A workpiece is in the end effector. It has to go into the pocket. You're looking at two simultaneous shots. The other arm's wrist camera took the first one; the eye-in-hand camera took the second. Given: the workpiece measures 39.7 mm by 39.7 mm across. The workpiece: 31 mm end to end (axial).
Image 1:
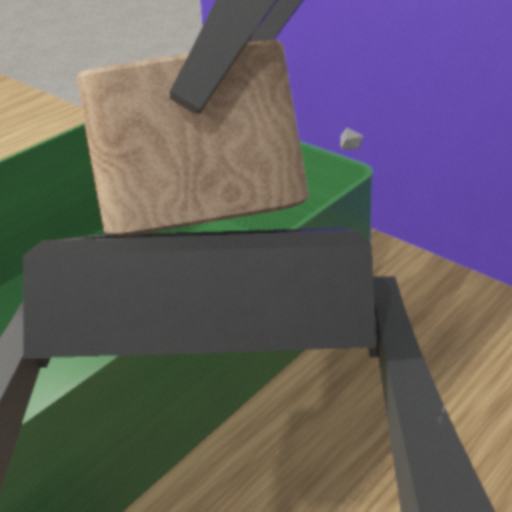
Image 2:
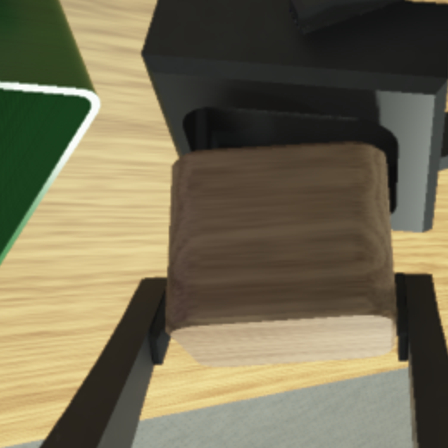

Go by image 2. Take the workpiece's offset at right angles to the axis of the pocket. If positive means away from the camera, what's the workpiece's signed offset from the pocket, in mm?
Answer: -2.8 mm

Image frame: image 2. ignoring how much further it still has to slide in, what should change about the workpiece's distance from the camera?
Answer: make it farther

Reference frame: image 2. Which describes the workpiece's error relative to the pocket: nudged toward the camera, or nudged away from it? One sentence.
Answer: It's nudged toward the camera.

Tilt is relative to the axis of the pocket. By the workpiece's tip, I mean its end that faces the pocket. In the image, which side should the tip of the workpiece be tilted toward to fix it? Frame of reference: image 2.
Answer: Right

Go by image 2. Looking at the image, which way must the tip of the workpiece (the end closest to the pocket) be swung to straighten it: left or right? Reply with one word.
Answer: right

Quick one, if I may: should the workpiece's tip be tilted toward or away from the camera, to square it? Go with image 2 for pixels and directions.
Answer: Away

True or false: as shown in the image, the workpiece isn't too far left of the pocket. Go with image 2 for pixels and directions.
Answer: False

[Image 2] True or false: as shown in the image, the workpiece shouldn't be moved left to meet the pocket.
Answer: True

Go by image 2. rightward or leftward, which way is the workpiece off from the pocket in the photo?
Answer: leftward
